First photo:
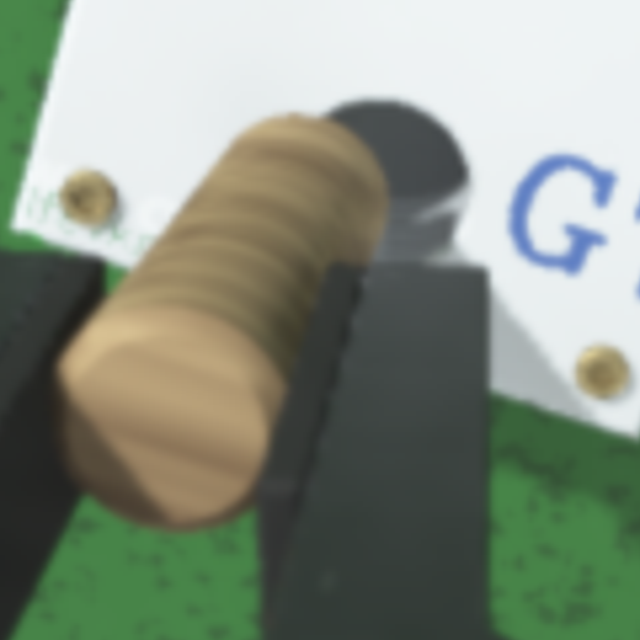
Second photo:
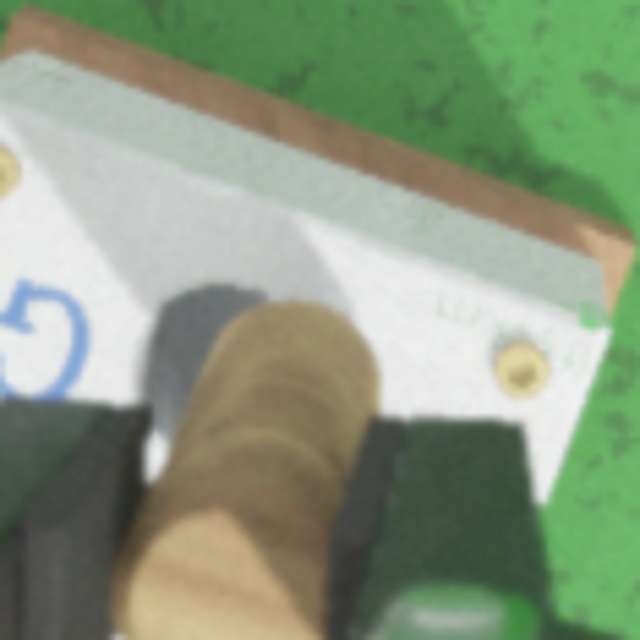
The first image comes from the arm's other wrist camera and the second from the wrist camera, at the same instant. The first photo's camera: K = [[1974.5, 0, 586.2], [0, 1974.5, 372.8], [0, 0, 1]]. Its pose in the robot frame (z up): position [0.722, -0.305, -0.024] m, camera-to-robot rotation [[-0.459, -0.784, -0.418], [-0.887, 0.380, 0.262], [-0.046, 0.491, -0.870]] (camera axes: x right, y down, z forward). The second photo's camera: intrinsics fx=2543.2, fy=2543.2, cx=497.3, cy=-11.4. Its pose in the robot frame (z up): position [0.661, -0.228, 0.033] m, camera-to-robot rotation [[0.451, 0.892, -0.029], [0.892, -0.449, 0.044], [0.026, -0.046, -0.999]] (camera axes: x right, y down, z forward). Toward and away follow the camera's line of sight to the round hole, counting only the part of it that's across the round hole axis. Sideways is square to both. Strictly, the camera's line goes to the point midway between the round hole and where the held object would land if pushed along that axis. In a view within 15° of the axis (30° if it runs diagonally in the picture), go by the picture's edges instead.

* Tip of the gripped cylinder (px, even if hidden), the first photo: (302, 194)
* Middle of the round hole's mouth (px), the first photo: (383, 187)
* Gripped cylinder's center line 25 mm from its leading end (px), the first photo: (247, 290)
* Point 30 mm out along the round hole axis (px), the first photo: (339, 320)
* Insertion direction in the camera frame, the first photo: [0.01, -0.39, 0.92]
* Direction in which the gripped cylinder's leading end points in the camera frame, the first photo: [0.02, -0.35, 0.94]
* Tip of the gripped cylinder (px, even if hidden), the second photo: (295, 383)
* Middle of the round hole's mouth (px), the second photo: (219, 375)
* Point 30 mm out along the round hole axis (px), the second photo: (165, 468)
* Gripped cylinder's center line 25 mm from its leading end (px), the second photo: (266, 476)
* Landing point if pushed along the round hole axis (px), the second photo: (297, 377)
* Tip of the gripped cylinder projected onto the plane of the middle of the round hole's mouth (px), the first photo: (306, 186)
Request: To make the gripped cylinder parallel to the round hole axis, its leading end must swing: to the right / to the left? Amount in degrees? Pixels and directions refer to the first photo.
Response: 1.8° left
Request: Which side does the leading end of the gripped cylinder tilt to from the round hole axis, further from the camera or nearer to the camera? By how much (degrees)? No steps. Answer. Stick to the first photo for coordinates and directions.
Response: 2.0° further
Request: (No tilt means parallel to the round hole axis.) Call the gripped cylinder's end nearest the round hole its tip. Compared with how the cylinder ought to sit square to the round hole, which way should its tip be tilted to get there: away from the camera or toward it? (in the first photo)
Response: Toward it
